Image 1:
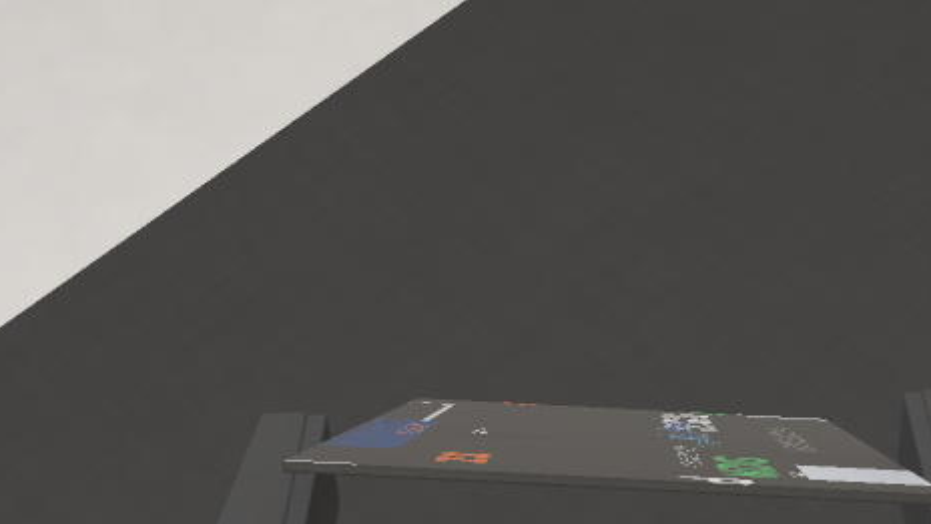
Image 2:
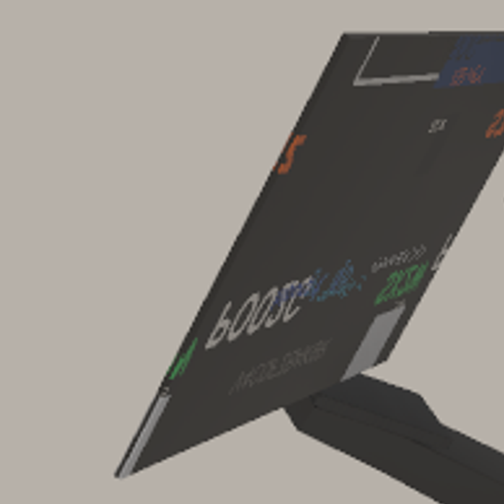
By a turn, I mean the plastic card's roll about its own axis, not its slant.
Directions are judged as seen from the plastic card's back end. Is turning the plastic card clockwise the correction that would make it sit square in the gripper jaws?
no
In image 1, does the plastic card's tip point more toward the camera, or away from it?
away
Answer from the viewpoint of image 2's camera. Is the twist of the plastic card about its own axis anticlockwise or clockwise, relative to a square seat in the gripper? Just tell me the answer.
anticlockwise
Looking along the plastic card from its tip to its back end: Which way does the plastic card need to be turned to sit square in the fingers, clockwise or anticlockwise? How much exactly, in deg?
clockwise, 5 degrees
